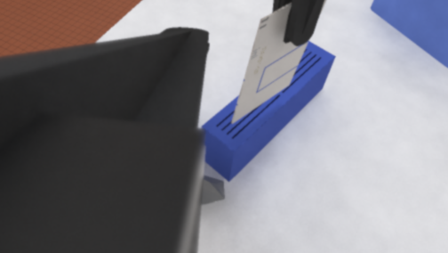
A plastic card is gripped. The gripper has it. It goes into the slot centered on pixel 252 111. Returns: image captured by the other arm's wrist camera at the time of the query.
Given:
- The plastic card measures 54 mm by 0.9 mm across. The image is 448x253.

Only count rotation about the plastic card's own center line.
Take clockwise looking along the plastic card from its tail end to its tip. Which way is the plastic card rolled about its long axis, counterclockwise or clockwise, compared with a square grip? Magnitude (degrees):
11° counterclockwise
